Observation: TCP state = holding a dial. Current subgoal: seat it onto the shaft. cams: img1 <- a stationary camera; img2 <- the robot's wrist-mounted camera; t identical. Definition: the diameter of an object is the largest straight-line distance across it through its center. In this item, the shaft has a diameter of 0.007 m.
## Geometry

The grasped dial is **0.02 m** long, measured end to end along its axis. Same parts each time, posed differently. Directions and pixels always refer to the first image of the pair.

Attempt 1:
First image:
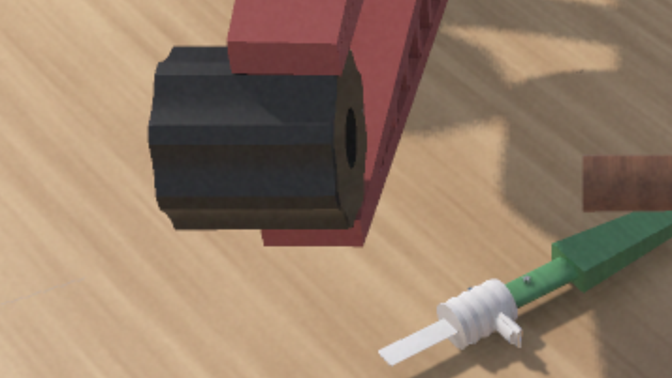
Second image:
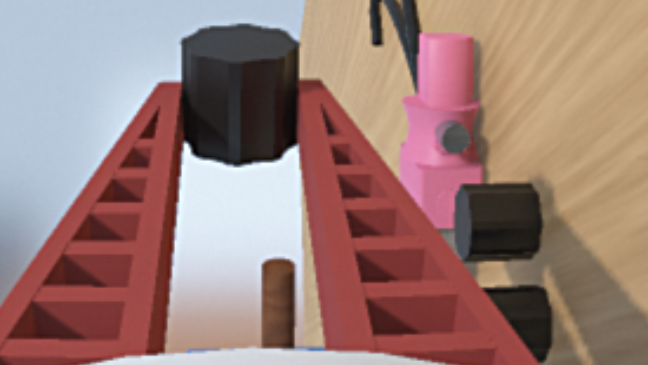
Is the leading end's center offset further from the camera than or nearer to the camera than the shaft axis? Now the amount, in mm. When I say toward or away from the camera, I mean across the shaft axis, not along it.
nearer, 4.7 mm
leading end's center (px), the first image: [351, 138]
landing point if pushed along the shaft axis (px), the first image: [581, 136]

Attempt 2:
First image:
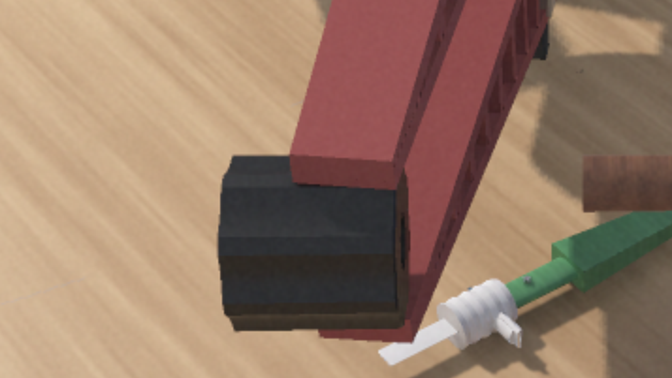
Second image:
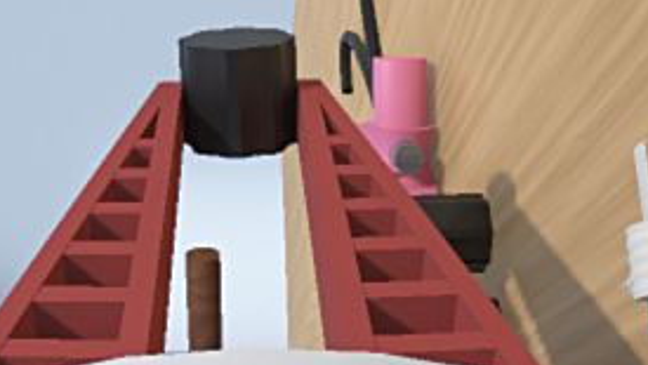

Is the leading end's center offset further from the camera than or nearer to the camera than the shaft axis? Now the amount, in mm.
further, 4.0 mm
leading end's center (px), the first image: [403, 241]
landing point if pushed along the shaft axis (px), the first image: [583, 238]

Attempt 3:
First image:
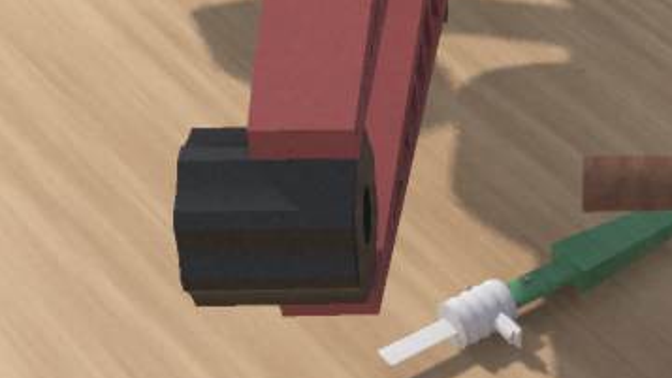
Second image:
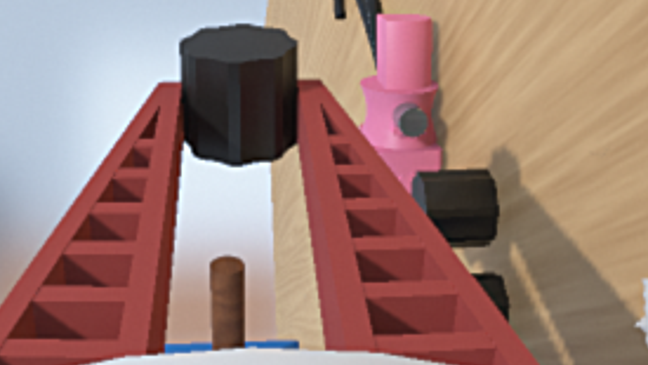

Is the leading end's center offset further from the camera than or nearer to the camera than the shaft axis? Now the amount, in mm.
further, 0.6 mm
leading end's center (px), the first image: [367, 214]
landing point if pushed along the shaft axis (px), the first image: [583, 211]
